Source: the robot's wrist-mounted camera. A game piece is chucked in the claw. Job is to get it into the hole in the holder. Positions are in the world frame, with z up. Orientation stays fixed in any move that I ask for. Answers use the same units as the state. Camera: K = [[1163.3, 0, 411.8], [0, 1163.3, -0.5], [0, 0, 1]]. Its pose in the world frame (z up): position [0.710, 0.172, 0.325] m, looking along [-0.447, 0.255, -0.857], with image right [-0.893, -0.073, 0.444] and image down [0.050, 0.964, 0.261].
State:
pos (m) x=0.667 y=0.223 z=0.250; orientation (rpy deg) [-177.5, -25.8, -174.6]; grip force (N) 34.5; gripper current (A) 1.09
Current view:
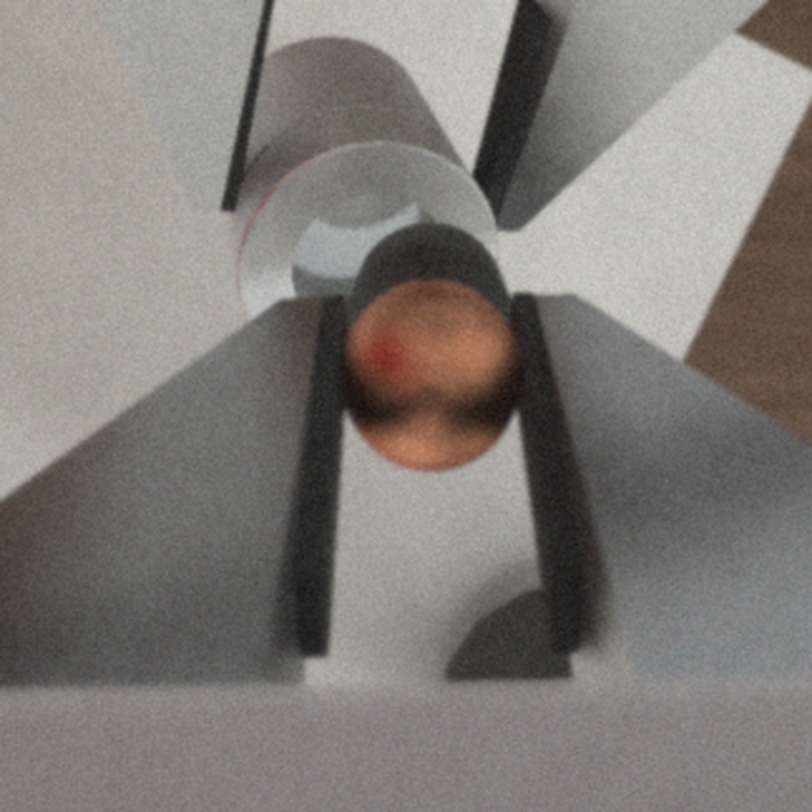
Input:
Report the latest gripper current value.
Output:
1.09 A

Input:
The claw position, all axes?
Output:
x=0.667 y=0.223 z=0.250
